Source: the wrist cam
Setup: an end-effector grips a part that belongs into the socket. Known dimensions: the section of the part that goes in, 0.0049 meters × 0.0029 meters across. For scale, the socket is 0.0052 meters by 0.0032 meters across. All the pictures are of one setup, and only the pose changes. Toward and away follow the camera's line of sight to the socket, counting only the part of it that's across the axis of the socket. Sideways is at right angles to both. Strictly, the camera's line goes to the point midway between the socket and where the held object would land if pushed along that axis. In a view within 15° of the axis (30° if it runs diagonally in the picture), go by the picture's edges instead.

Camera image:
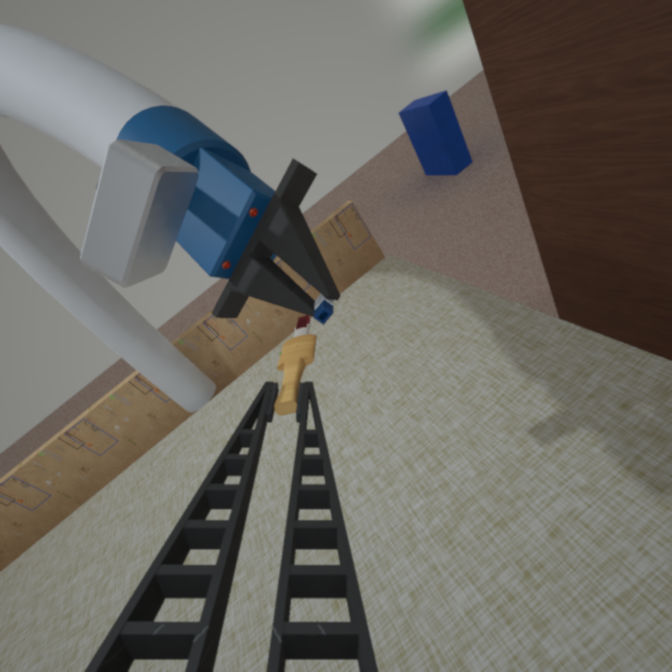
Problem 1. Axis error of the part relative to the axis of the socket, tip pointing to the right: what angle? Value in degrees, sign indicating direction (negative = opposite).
+1.2

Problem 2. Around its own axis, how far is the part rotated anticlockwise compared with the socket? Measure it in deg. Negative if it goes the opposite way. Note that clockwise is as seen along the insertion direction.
-34.7

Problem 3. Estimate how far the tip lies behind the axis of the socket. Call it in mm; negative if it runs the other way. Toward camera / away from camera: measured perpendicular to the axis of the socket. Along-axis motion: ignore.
-5.3

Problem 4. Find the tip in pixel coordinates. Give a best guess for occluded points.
(304, 318)

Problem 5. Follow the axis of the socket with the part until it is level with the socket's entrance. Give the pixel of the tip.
(306, 304)

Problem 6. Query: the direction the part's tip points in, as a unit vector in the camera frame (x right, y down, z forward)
[0.03, -0.52, 0.86]

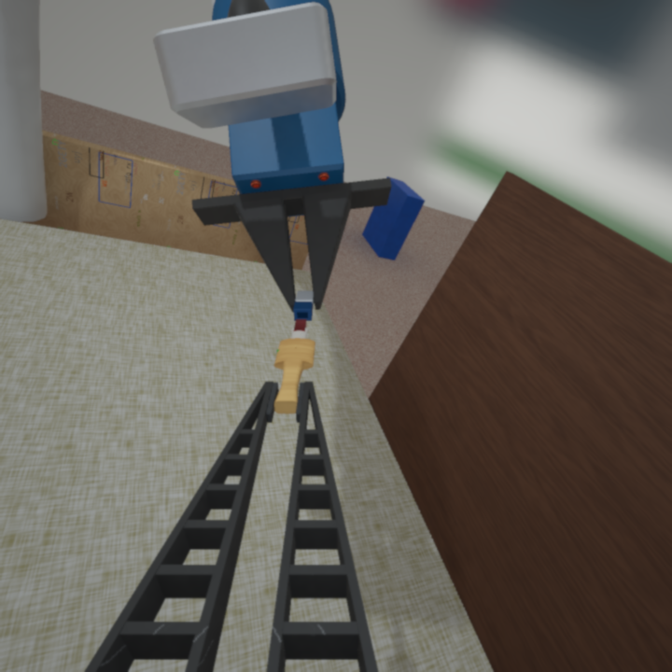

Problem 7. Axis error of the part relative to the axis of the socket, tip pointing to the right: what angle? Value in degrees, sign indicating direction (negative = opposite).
0.0

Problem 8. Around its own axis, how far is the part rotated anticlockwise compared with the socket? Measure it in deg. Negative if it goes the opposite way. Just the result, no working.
0.0

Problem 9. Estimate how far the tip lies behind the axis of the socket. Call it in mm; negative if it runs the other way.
0.0

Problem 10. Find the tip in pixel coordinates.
(301, 321)

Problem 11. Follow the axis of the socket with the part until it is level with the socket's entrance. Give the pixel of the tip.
(302, 315)

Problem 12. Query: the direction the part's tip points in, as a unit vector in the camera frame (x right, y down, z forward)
[0.00, -0.49, 0.87]

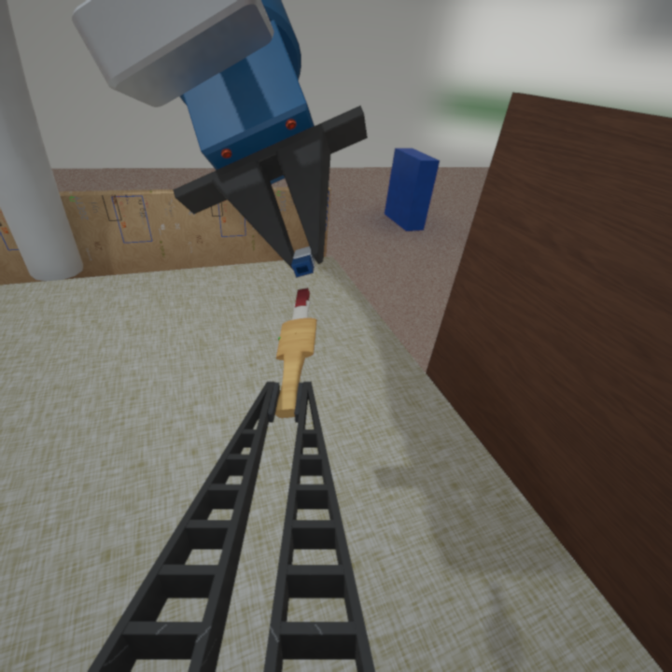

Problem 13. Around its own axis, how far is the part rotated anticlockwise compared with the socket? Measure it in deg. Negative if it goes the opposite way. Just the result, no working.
-1.5

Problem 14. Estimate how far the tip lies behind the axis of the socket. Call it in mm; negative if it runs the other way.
+4.6

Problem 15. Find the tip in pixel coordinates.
(303, 290)

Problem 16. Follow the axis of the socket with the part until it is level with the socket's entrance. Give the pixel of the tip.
(305, 280)

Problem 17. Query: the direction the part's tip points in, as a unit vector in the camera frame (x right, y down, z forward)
[0.04, -0.74, 0.67]

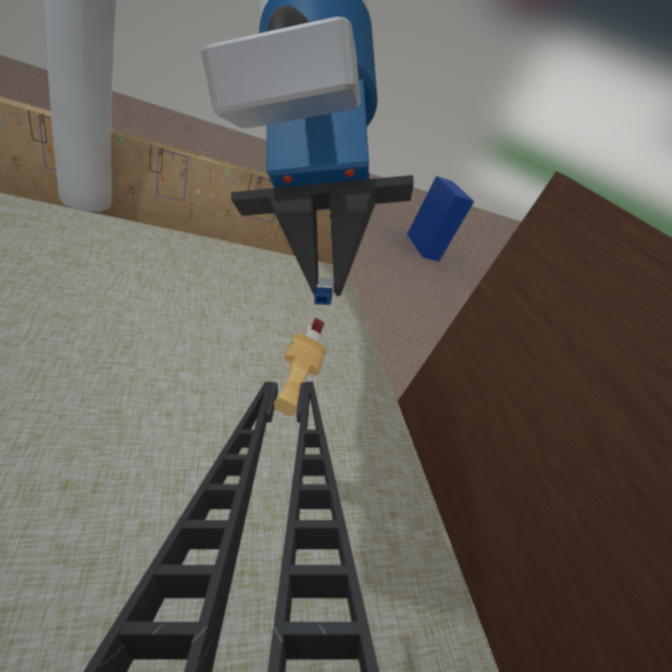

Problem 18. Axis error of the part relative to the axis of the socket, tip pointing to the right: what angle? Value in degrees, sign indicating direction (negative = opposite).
+1.0

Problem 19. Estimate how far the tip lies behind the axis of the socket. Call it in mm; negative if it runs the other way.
-1.2

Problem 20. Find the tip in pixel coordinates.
(318, 322)

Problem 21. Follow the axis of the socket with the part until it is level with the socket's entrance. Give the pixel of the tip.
(326, 299)

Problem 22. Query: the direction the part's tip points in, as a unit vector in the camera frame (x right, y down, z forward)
[0.14, -0.48, 0.86]

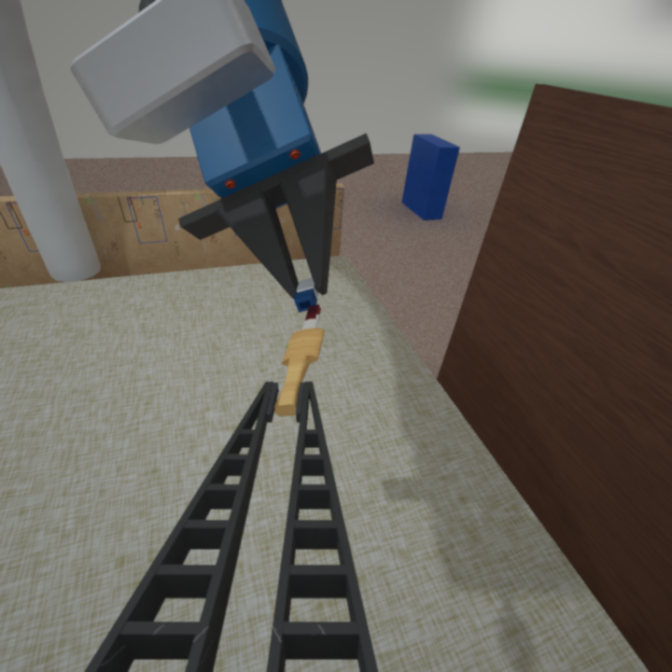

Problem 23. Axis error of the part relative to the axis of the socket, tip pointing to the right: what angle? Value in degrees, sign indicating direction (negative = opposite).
+3.0

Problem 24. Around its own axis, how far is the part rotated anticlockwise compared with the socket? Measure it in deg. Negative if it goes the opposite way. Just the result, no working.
+0.3

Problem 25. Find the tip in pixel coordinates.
(315, 307)

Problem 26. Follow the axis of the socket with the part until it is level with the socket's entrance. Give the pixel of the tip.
(315, 305)

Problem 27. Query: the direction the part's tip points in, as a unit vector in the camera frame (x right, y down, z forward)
[0.11, -0.61, 0.78]

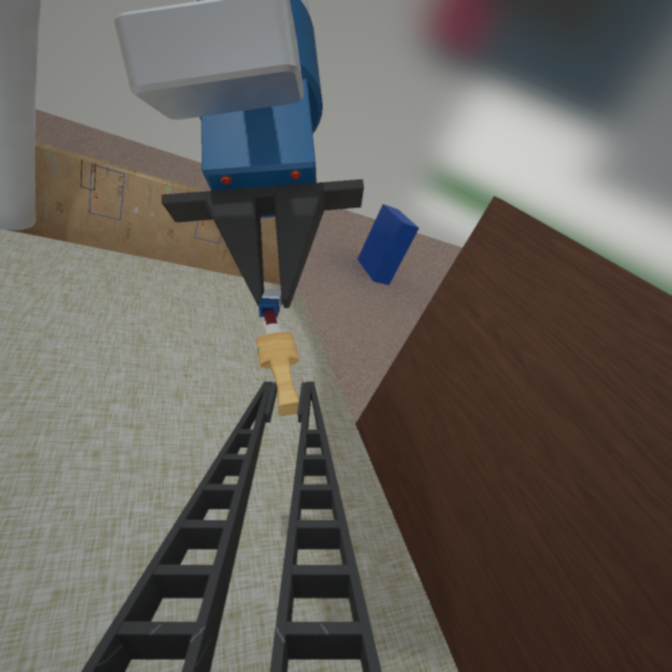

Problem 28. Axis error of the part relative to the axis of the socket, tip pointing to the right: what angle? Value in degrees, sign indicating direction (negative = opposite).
-17.4

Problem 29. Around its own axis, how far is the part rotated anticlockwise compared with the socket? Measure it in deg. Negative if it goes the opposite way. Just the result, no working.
+1.5

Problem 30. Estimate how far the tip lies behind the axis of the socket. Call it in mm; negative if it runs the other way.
-1.4

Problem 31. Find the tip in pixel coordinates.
(269, 313)

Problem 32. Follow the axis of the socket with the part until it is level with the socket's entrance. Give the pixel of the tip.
(270, 309)

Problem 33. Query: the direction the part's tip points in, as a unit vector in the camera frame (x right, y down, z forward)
[-0.25, -0.56, 0.79]

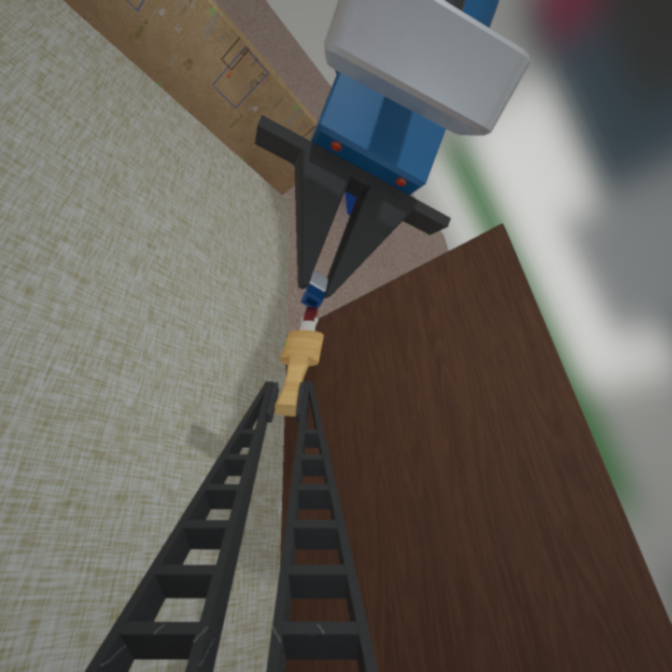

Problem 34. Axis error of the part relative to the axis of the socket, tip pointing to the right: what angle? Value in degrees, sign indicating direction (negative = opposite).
+0.2

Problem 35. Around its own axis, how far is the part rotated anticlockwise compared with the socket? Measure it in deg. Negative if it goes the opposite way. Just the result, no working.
+32.4

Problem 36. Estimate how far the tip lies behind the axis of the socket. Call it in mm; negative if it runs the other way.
+0.6

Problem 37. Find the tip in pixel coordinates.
(312, 309)

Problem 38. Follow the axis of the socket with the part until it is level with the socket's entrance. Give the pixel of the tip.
(313, 304)

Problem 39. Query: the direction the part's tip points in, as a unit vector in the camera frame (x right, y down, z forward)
[0.09, -0.59, 0.80]

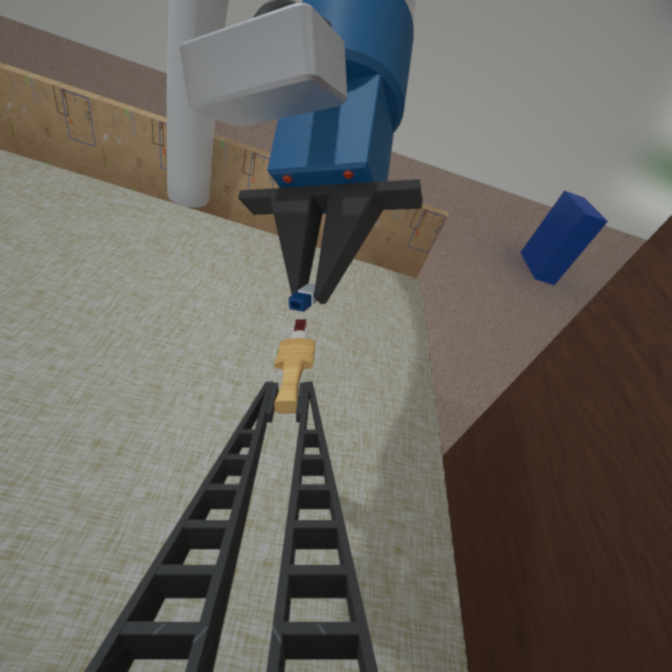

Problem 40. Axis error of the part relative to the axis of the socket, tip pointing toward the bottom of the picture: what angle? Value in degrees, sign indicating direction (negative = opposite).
-16.5

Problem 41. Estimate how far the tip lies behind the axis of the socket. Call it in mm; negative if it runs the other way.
-6.1

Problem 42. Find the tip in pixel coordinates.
(301, 321)

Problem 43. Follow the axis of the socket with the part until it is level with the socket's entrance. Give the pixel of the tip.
(313, 311)

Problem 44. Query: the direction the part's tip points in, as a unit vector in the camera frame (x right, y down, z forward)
[0.00, -0.49, 0.87]
